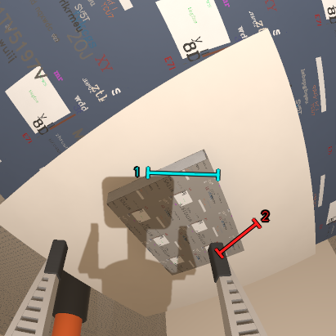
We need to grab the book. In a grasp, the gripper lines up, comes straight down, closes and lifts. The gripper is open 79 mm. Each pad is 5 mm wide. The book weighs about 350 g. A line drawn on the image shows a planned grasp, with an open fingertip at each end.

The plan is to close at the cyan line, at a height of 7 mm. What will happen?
It slips out as the fingers close.
